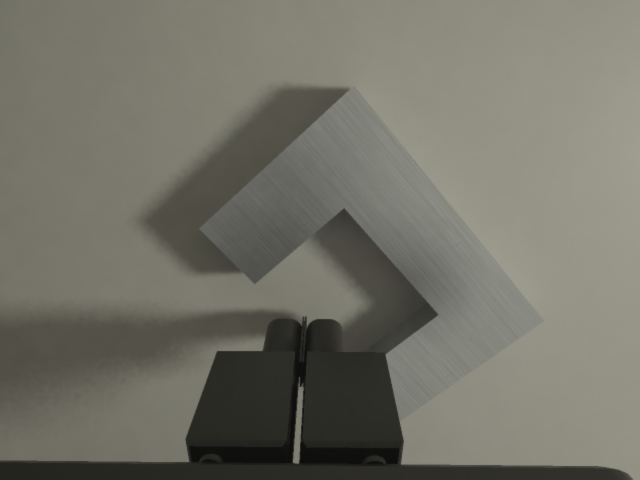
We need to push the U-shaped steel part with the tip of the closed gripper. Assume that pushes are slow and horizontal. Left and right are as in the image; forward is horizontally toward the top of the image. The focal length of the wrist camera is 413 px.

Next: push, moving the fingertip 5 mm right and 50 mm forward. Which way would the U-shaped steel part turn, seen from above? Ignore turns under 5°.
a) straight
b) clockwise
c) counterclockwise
b
